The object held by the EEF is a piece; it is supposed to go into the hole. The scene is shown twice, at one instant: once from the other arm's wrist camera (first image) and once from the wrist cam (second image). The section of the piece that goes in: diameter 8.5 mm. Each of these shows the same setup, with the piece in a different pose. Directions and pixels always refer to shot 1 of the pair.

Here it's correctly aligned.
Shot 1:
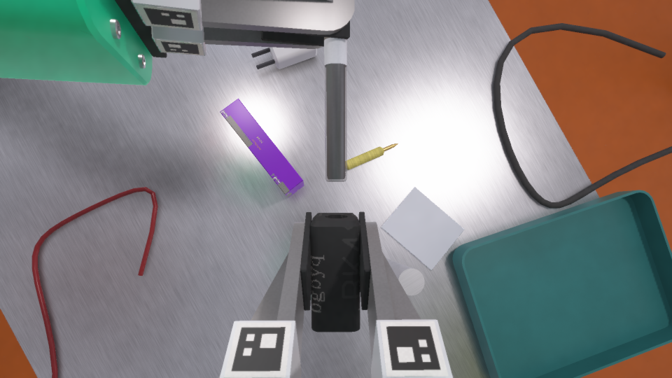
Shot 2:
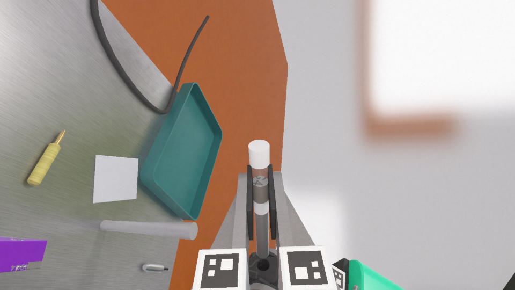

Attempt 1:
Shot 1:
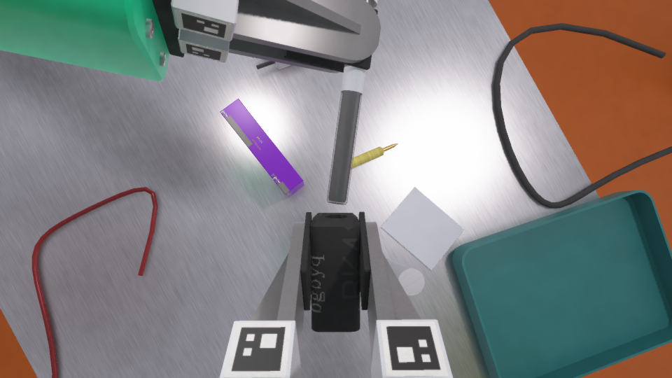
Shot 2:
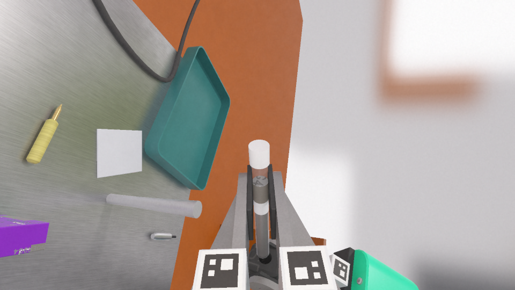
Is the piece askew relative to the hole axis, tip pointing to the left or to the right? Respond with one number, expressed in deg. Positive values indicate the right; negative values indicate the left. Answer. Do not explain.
-8

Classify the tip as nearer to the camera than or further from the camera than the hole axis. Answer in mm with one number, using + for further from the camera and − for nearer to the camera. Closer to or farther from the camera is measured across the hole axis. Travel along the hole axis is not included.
+2

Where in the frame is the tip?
(336, 203)

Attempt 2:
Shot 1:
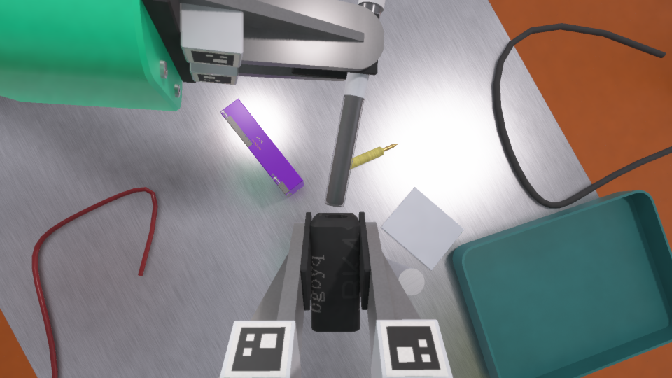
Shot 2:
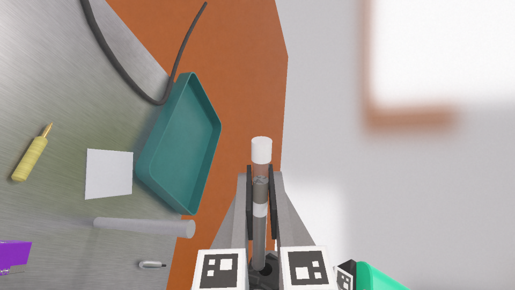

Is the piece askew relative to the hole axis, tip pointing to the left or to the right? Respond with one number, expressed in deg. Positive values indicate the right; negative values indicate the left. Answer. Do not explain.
-11

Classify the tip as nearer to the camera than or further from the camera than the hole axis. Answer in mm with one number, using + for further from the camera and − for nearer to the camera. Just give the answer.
+4

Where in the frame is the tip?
(333, 205)

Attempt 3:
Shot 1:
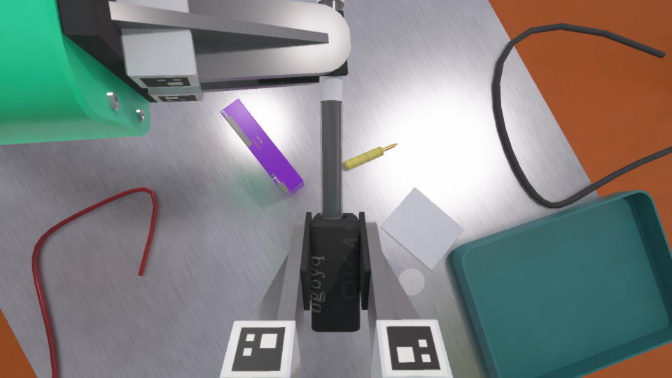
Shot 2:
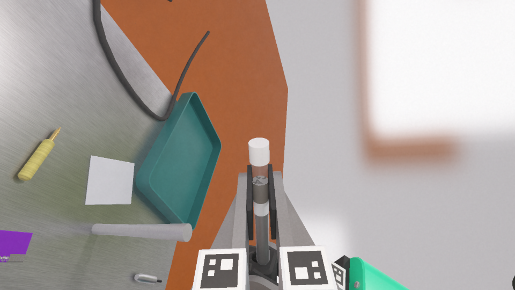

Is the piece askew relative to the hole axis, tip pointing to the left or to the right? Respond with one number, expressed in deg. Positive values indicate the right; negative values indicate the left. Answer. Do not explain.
0

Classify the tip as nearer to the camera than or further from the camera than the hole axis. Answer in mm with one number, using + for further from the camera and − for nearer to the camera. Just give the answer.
-4

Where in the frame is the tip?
(332, 217)
